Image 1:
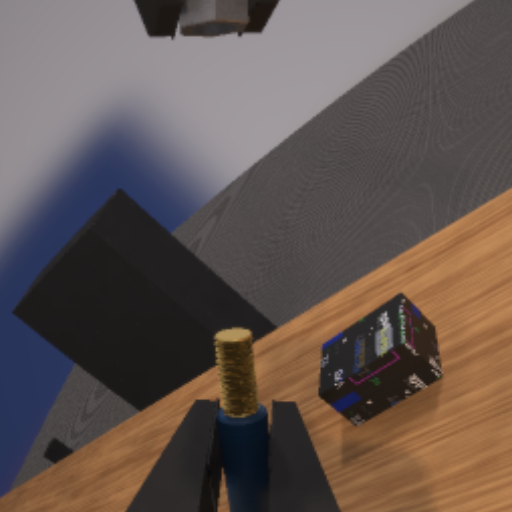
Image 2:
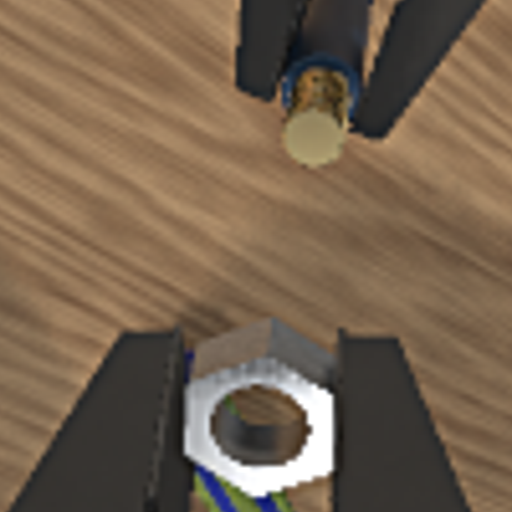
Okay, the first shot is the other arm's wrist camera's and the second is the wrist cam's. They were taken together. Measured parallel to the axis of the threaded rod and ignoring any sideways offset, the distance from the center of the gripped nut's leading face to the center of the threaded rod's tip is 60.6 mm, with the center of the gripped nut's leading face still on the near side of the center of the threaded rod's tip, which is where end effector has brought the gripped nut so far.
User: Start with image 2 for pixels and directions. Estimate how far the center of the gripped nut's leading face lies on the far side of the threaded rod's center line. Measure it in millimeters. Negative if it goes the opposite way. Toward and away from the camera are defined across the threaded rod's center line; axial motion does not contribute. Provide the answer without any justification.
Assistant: 2
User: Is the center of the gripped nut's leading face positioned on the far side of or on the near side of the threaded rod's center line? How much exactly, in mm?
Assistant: Far side, 2 mm
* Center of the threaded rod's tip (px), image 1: (232,334)
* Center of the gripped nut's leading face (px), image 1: (213,29)
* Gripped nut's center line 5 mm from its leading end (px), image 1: (212,4)
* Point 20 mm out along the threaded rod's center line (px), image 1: (224,236)
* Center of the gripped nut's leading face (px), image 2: (266,385)
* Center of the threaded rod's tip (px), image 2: (313,138)
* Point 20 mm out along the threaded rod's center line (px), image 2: (302,199)
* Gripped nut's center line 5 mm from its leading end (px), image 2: (262,416)
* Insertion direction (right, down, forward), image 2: [-0.05, -0.30, 0.95]
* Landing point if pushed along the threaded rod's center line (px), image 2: (308,149)
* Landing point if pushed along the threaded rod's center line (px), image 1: (234,331)
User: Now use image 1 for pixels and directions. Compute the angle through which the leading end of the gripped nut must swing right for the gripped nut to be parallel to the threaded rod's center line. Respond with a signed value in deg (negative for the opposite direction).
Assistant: -1
